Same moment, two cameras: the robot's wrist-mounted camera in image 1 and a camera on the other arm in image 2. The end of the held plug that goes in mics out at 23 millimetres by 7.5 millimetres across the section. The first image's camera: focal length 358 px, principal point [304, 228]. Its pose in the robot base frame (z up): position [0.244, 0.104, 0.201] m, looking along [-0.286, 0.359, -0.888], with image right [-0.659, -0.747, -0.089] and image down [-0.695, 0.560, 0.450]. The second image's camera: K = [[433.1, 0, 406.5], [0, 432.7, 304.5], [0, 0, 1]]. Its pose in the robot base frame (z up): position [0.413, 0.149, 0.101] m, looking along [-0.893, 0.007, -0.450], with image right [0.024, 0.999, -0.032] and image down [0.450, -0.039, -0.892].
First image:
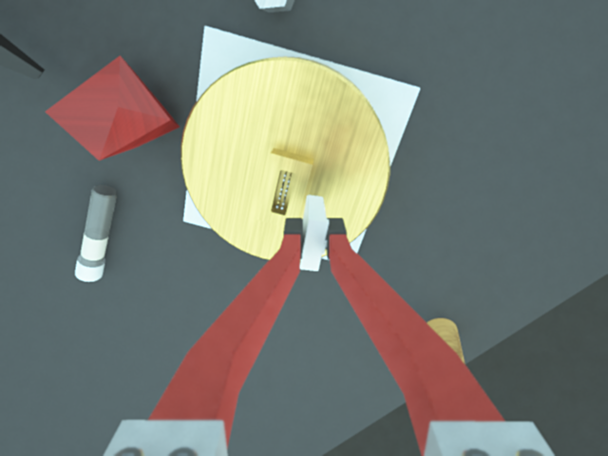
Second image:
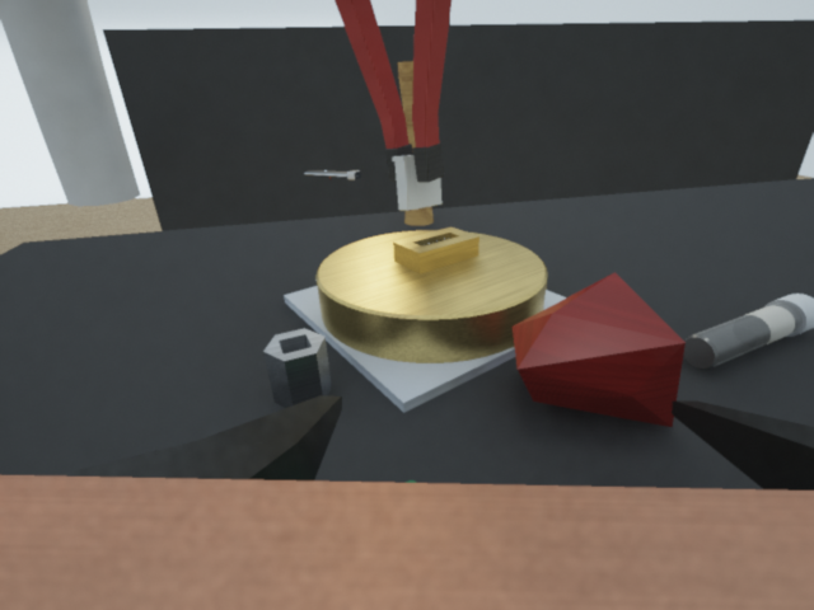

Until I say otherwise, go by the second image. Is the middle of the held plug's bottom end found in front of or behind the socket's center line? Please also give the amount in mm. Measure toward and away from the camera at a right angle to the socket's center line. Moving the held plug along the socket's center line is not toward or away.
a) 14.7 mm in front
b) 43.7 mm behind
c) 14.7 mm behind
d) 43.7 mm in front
c
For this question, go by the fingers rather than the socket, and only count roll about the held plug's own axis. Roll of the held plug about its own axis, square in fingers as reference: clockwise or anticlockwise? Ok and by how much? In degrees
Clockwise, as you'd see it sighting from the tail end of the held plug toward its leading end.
9° clockwise
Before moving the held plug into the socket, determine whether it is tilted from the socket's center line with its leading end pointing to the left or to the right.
Right
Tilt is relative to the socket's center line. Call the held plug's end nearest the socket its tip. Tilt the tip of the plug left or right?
Left
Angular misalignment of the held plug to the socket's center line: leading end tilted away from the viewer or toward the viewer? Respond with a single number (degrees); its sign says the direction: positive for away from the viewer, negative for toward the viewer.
-7
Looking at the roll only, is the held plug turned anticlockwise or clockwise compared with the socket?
Anticlockwise
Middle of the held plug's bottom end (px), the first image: [311, 217]
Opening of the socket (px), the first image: [283, 193]
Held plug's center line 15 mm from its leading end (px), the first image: [312, 233]
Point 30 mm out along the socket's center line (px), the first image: [273, 219]
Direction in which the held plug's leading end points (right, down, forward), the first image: [-0.03, -0.51, 0.86]
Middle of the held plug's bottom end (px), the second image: [420, 207]
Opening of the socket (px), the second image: [436, 239]
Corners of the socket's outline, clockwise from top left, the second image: [411, 242], [449, 232], [460, 236], [422, 246]
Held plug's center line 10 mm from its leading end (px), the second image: [419, 186]
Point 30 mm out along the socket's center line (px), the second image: [436, 175]
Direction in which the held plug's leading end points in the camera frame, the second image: [0.08, 0.94, 0.34]
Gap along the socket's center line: 12.1 mm
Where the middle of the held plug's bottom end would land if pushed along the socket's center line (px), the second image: [421, 230]
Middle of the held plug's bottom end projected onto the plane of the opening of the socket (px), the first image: [312, 207]
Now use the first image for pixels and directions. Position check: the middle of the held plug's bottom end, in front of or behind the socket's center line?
Behind
